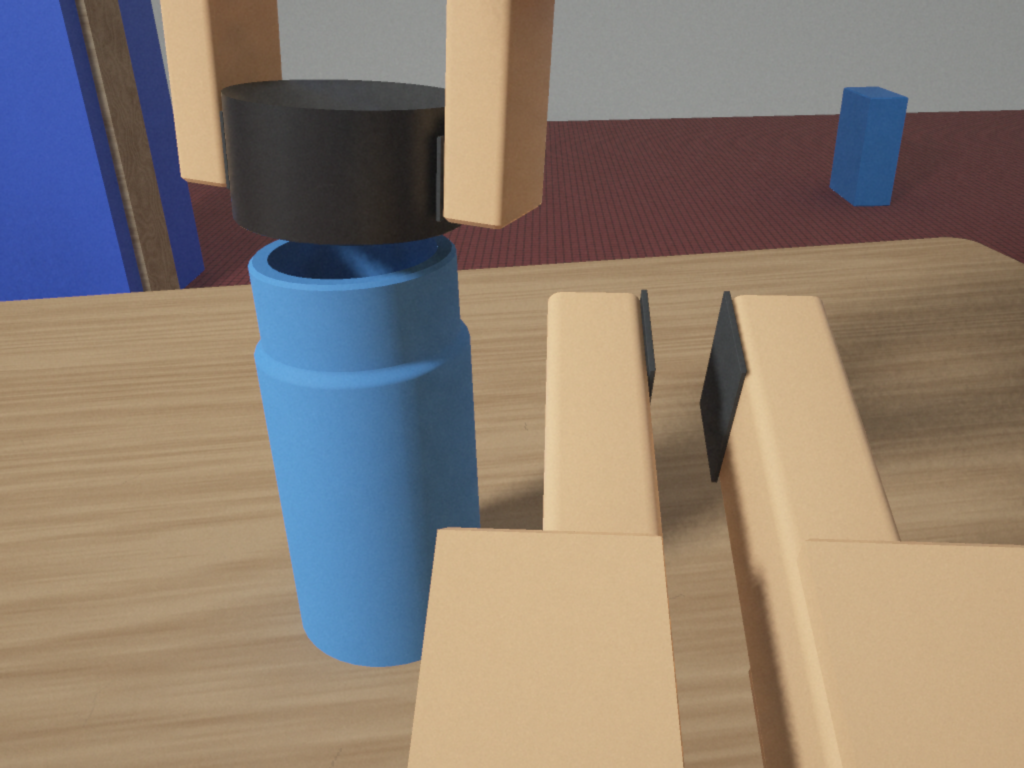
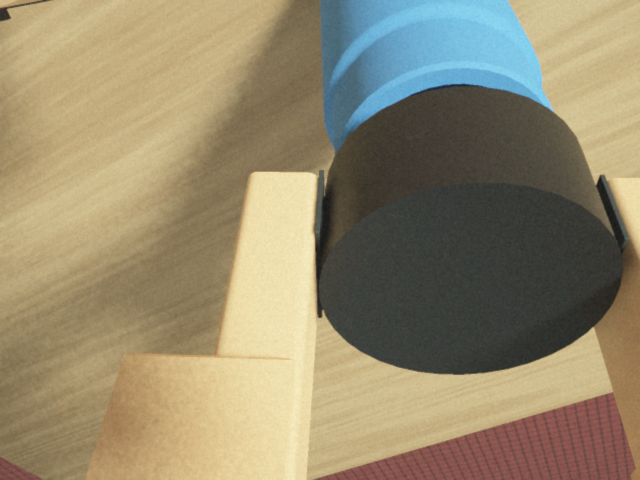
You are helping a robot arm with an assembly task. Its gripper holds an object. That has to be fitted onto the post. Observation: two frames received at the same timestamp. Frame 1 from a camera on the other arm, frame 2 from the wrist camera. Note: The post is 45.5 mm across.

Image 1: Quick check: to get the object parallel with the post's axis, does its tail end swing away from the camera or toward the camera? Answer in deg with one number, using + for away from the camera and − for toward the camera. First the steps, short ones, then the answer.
Leading end at (352, 213)
20 mm back along its center line: (349, 118)
If it were straight, that would be at (341, 118)
The difference has a component of 0.0 px away from the camera
At about 0.75 px/mm, that's 0.0 / 0.75 = 0.0 mm
Its tail end leans asin(0.0 / 20) = 0° that way
Answer: 0
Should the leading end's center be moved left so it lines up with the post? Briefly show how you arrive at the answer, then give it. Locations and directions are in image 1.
Leading end at (352, 213), post at (353, 251)
Gap along the axis ≈ 8.1 mm
Pushed straight on, it lands at (356, 249)
Its miss has a component of 3.2 px right
Scale that way ≈ 4.57 px/mm
Offset = 3.2 / 4.57 = 0.7 mm
Answer: yes
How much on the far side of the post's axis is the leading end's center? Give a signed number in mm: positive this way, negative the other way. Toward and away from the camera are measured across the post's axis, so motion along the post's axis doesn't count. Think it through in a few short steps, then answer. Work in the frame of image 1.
Image 1: leading end at (352, 213), post at (353, 251)
Image 2: leading end at (452, 195), post at (446, 165)
Let g be the gap along the axis, d the offset away from image 1's camera, and s the offset to the right in image 1
s ≈ 0.7 mm
In image 1 it looks 8.1 mm out along the axis: 0.96 g + 0.29 d = 8.1
In image 2 it looks 6.0 mm out along the axis: 0.62 g + 0.76 d + 0.21 s = 6.0
Solving: g = 8.1 mm, d = 1.1 mm
Answer: 1.1
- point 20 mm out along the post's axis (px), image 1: (342, 159)
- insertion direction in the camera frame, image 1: [0.03, 0.90, 0.44]
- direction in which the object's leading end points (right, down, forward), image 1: [-0.05, 0.90, 0.43]
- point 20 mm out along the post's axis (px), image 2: (463, 231)
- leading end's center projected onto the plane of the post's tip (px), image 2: (445, 170)
